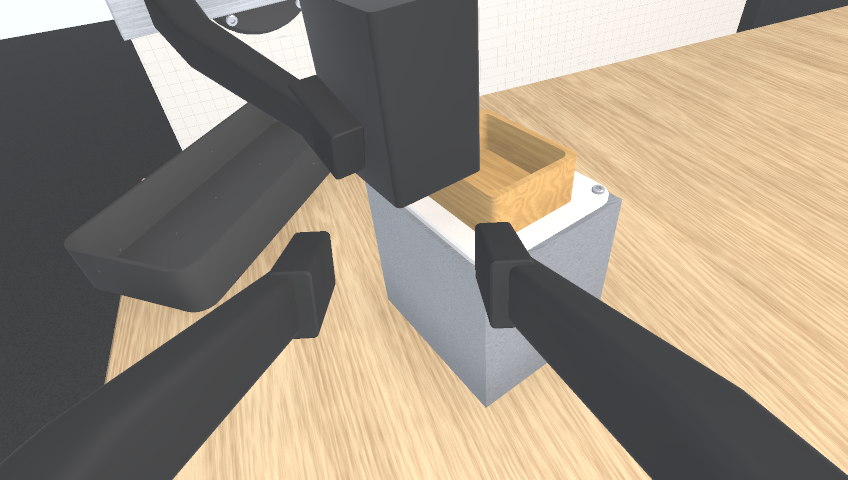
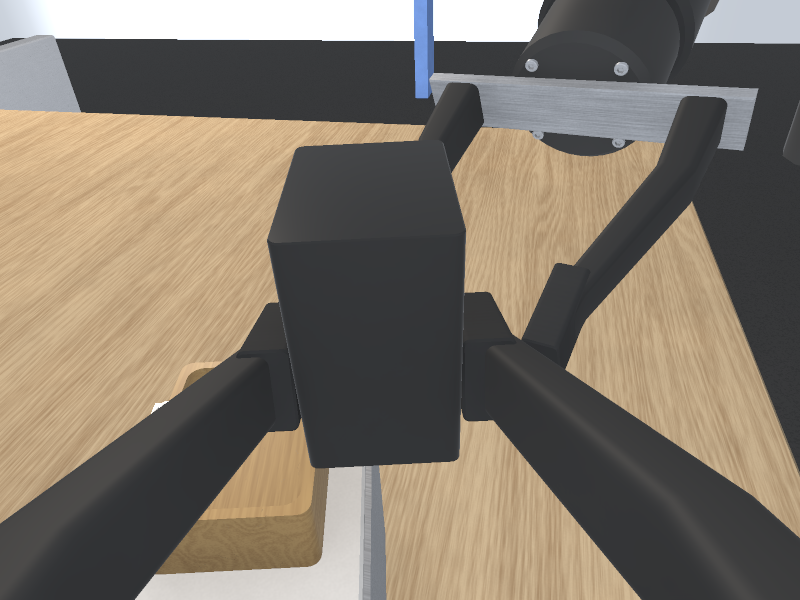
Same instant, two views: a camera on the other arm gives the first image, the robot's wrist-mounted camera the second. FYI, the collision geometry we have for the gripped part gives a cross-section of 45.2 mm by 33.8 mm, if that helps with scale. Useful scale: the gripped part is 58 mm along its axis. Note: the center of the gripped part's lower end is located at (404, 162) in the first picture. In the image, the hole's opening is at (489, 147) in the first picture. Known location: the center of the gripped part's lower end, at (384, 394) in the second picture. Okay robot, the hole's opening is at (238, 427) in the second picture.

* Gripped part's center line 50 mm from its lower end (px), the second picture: (370, 218)
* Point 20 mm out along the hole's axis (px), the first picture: (489, 100)
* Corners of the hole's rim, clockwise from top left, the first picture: (415, 141), (484, 112), (570, 153), (494, 192)
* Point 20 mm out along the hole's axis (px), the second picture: (221, 371)

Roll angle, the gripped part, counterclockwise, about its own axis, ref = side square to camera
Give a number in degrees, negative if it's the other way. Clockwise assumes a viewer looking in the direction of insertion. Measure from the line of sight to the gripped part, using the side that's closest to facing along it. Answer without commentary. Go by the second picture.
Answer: -3
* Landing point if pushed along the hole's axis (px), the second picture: (386, 420)
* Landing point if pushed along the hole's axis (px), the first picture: (407, 184)
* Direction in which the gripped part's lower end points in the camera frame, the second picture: [0.04, 0.82, 0.58]
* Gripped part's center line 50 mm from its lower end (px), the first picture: (385, 13)

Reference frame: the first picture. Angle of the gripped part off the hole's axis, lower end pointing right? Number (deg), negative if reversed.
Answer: 0
